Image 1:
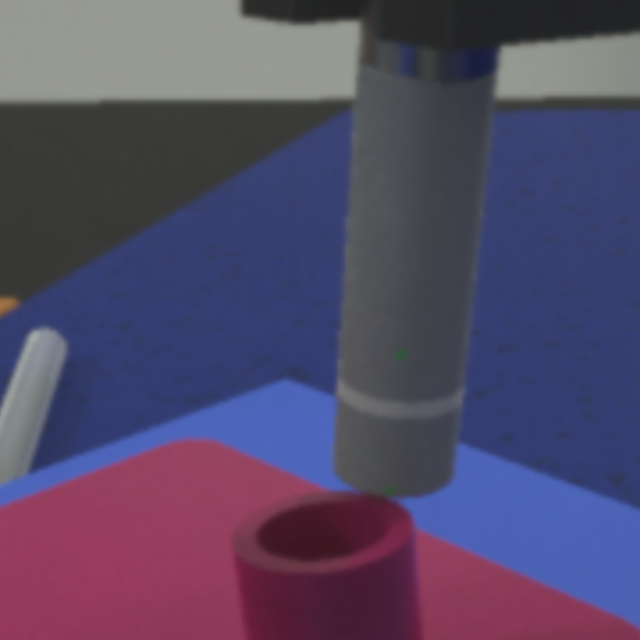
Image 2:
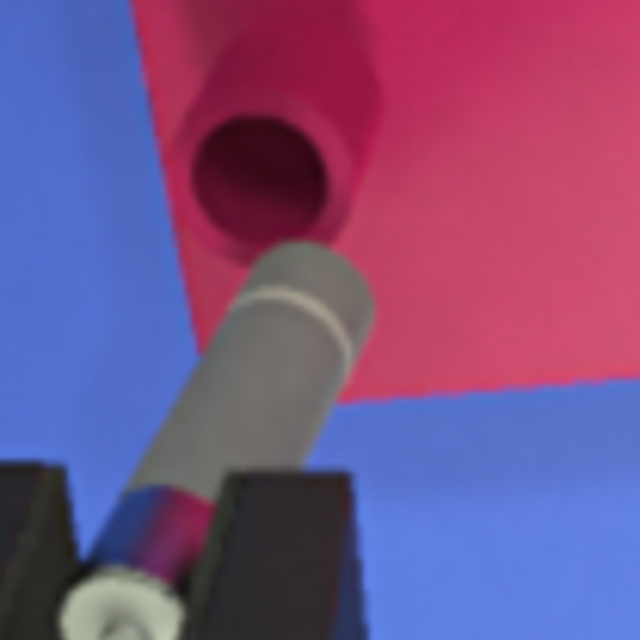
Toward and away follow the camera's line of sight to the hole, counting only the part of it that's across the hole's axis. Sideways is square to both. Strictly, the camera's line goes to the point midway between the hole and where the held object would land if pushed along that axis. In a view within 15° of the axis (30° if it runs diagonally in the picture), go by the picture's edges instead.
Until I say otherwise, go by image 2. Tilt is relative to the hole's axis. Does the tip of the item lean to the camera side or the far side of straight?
It leans to the camera side, by 8°.
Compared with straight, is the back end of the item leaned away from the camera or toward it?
Away from the camera
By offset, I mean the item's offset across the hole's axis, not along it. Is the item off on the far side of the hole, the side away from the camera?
Yes
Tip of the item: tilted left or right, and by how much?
Right by 4°
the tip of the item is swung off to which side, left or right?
right
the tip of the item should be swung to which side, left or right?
left
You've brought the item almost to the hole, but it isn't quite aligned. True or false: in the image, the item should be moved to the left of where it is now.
True
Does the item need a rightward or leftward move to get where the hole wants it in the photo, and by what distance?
Leftward, 7.3 mm
